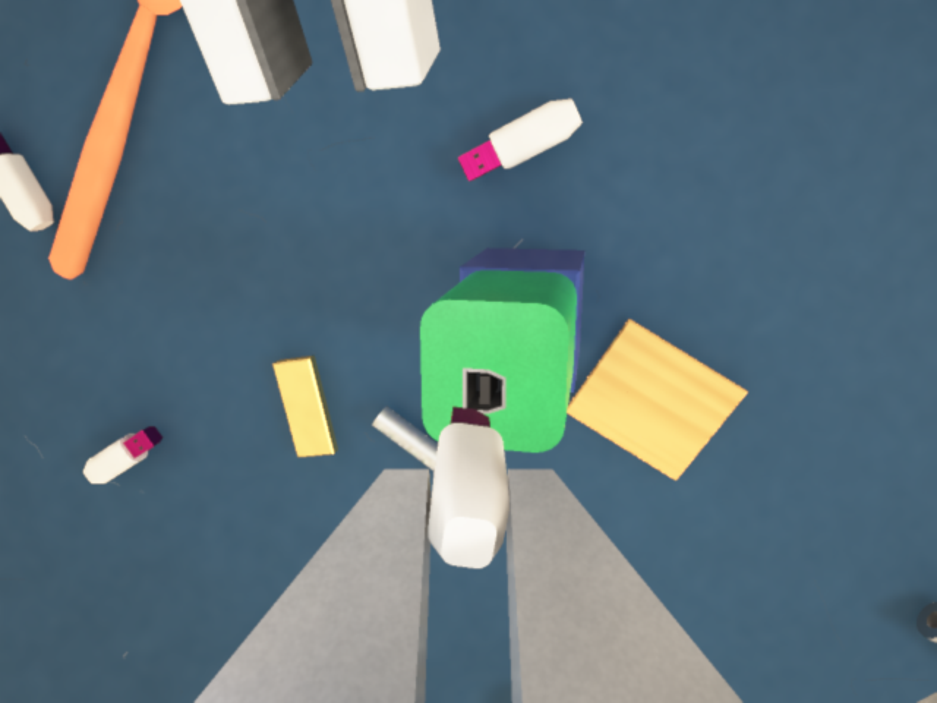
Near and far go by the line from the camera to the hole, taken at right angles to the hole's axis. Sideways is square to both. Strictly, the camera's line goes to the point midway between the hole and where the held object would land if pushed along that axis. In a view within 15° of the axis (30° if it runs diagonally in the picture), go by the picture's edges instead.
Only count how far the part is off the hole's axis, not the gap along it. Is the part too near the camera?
No

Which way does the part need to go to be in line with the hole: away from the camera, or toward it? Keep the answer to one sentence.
It needs to go toward the camera.

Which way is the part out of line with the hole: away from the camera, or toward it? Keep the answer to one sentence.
It is out of line away from the camera.

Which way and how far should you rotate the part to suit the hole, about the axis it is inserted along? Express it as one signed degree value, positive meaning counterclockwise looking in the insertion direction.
+9°

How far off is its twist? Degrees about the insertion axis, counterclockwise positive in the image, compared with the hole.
-9

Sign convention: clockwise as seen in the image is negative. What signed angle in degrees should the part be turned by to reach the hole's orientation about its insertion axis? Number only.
9

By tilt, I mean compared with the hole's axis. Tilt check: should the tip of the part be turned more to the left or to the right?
right

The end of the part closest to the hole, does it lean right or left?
It leans left.

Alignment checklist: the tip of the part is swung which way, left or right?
left
